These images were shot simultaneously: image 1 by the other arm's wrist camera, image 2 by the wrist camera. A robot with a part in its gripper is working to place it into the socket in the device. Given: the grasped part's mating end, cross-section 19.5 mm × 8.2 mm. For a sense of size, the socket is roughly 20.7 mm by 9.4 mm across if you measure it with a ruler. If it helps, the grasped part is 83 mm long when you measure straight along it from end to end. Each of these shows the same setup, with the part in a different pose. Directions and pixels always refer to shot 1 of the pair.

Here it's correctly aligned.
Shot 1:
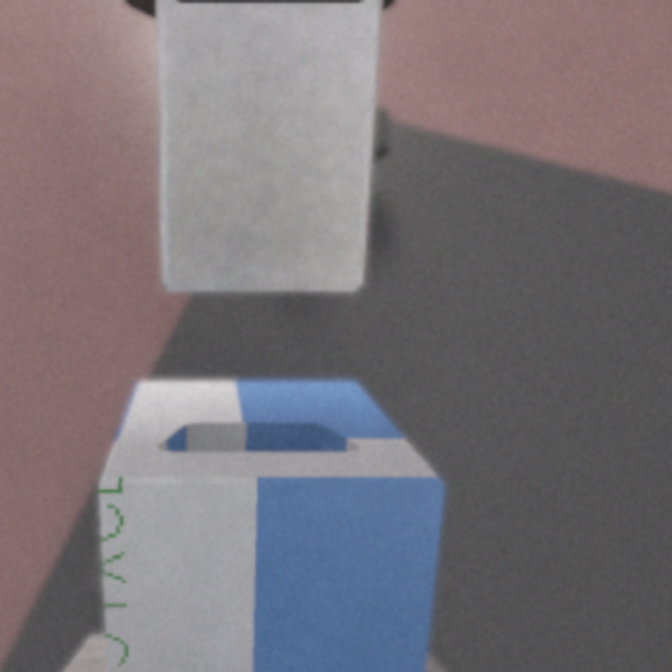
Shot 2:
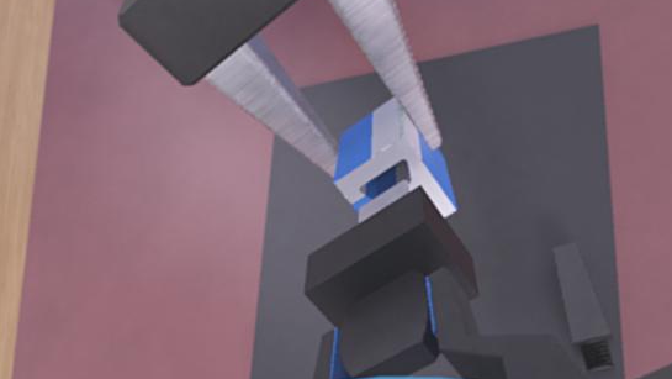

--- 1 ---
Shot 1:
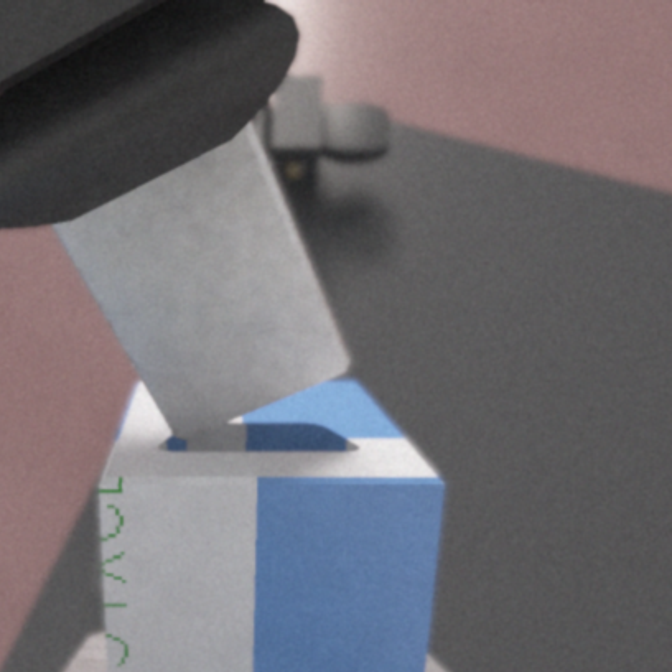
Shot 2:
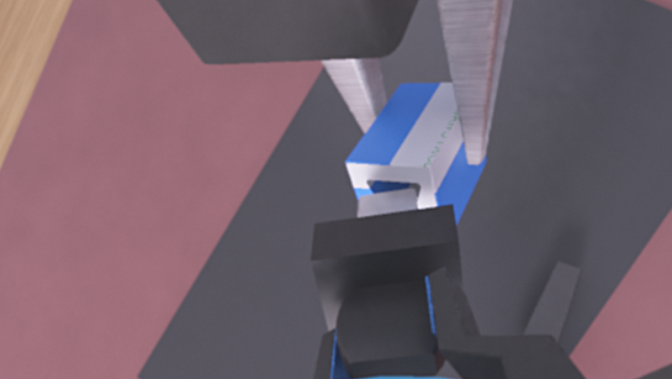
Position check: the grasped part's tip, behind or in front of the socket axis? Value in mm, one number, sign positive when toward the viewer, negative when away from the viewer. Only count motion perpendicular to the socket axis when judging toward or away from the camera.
-0.4
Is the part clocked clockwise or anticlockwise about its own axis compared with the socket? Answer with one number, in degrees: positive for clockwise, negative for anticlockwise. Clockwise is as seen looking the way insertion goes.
2

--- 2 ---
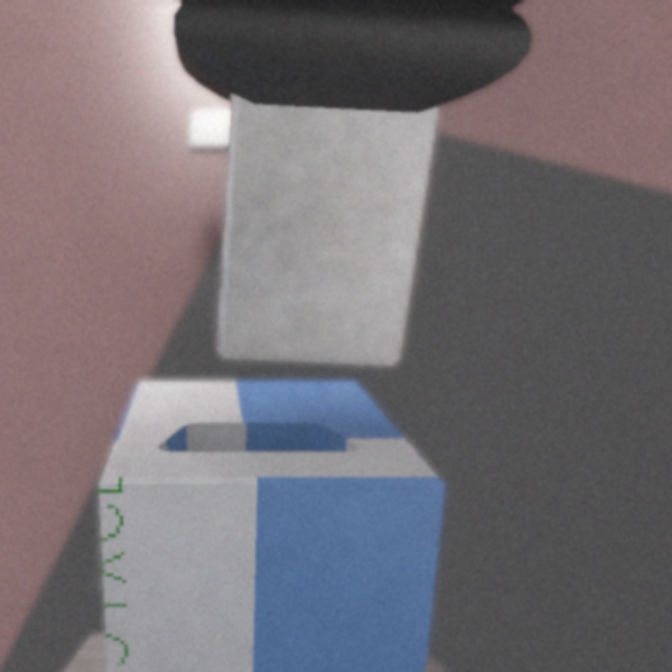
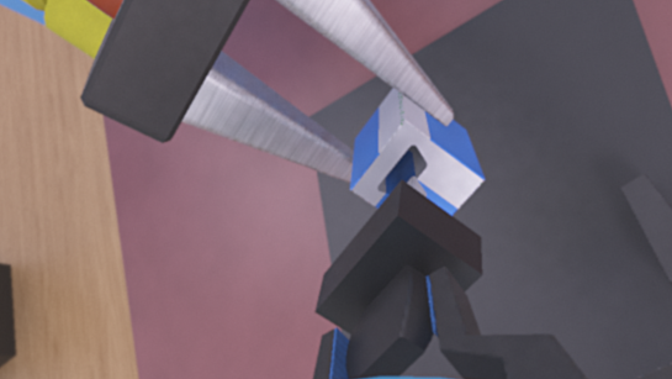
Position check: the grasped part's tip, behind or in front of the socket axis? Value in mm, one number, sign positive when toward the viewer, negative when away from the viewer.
-4.8
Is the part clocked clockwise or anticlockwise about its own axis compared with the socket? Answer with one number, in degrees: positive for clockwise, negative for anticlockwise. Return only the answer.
-1
